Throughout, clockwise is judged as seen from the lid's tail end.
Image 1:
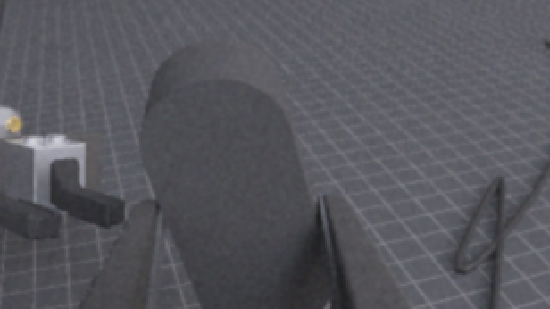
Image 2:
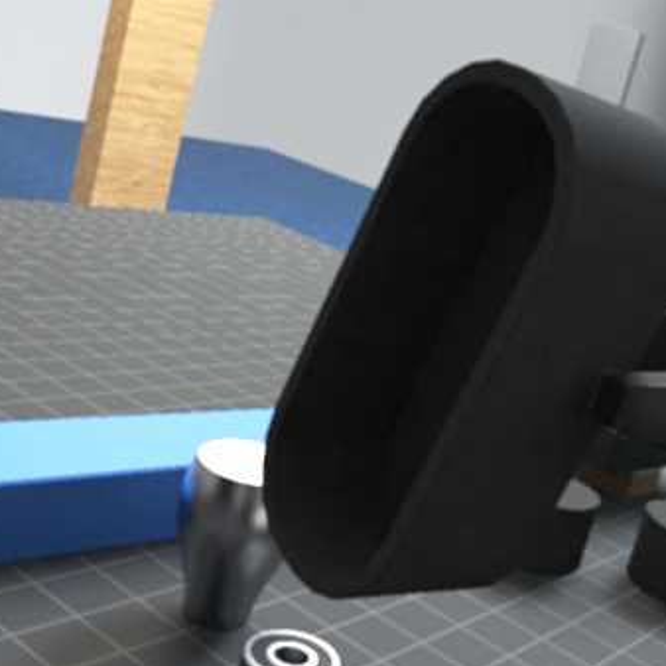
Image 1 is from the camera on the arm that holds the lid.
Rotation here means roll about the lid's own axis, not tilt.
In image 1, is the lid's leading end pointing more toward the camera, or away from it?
Away
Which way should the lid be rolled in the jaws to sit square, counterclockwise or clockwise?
Clockwise
